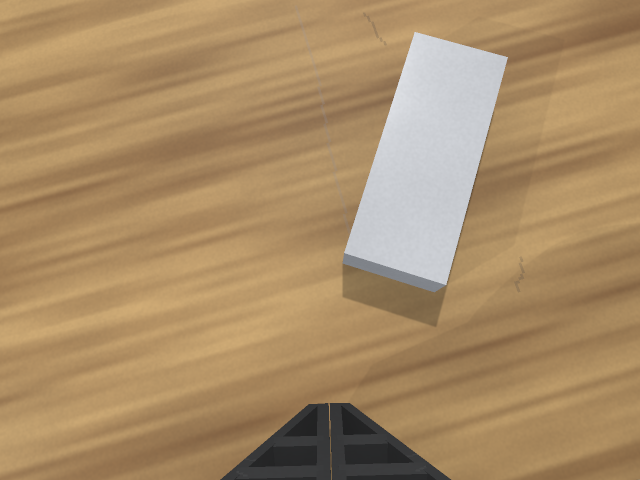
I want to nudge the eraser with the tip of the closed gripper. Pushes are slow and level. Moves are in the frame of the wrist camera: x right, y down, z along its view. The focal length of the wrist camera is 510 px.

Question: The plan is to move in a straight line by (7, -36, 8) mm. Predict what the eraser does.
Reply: It slides, and turns clockwise by about 5° (seen from above).

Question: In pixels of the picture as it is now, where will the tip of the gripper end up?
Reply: (360, 235)

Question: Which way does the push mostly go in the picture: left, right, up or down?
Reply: up

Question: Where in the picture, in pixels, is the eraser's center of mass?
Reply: (424, 161)

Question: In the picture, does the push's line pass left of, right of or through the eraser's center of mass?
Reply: Left of it
